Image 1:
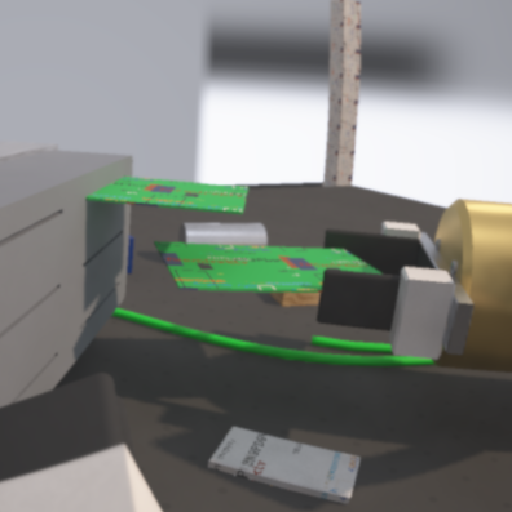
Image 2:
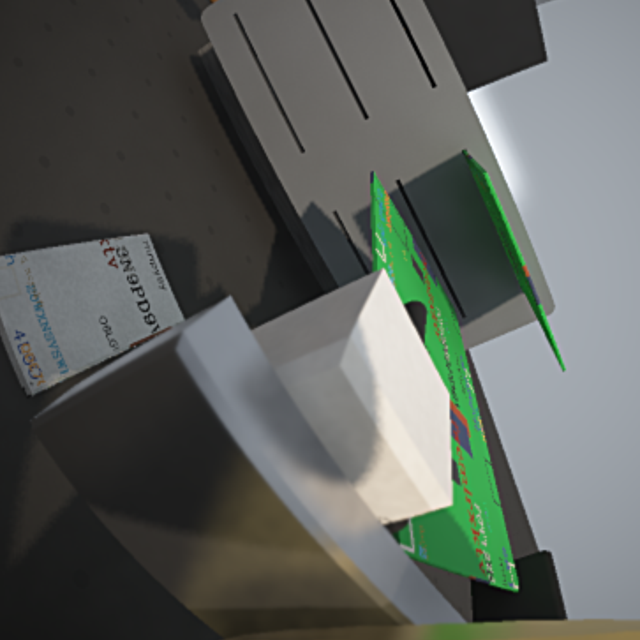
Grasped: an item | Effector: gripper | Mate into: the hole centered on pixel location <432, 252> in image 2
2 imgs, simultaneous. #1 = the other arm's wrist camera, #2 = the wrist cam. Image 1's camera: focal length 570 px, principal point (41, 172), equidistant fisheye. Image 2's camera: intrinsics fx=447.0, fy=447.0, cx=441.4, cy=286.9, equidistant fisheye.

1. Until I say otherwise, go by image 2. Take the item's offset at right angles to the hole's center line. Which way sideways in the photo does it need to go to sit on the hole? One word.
right
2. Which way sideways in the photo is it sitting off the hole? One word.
left
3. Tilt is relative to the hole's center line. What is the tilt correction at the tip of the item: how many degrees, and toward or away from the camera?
19° away from the camera
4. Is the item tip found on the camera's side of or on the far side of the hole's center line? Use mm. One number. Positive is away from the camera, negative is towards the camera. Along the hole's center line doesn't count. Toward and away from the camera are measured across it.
-10
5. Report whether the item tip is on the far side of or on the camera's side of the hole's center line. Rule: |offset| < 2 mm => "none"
Camera's side
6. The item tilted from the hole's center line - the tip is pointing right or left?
Left
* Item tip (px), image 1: (164, 262)
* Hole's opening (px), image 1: (105, 246)
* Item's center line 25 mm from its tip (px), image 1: (231, 265)
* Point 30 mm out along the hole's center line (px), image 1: (181, 255)
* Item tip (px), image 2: (417, 248)
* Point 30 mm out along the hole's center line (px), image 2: (434, 286)
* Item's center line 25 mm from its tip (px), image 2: (428, 311)
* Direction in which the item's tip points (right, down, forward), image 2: [-0.14, -0.66, 0.74]
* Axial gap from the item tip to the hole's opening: 25 mm
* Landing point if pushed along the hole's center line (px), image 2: (418, 225)
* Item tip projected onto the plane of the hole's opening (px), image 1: (97, 254)
